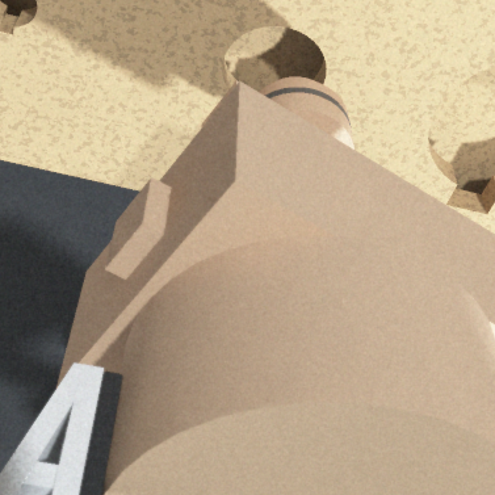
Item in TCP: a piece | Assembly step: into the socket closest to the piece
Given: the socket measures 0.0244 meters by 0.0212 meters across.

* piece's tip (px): (294, 110)
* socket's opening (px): (274, 71)
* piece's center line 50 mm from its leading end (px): (307, 303)
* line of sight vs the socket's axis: 34.1°
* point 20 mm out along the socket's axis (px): (274, 132)
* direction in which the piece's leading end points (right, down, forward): [-0.02, -0.50, 0.87]
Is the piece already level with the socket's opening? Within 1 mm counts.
no
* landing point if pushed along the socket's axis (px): (293, 79)
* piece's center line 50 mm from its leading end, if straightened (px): (300, 320)
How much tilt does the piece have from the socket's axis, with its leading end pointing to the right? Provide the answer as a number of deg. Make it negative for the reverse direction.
-1.0
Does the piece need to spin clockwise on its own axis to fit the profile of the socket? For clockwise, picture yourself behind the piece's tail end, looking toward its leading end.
no
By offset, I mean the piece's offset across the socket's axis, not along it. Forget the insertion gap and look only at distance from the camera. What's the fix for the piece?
Move it toward the camera.
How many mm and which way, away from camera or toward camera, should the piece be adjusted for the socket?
2.2 mm toward the camera.
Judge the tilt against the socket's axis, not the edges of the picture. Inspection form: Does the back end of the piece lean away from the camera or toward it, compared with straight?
The back end leans 4.0° toward the camera.
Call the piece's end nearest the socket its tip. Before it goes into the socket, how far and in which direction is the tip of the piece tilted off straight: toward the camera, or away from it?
4.0° away from the camera
